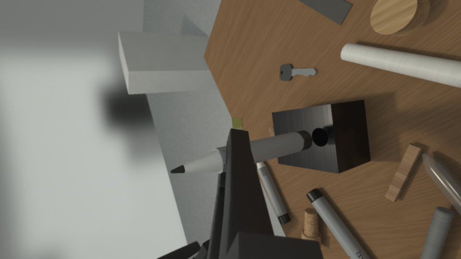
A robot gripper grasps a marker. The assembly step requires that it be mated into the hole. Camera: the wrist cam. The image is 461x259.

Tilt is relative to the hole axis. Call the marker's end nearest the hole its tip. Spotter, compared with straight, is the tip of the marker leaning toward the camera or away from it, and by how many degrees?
Away from the camera, 2°

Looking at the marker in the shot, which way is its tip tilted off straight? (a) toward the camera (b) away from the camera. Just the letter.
b
